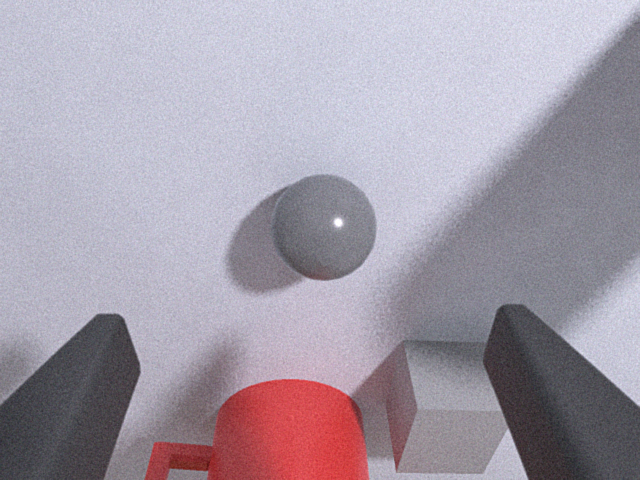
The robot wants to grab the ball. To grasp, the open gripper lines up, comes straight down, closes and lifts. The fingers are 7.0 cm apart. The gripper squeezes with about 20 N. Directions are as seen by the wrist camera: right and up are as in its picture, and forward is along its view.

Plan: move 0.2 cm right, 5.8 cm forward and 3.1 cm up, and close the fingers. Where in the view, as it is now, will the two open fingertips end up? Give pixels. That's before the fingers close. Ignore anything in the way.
[210, 204] and [431, 200]

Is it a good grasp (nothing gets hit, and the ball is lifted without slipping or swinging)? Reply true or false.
true

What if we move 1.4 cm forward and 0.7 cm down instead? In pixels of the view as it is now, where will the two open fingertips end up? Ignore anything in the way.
[157, 361] and [468, 353]
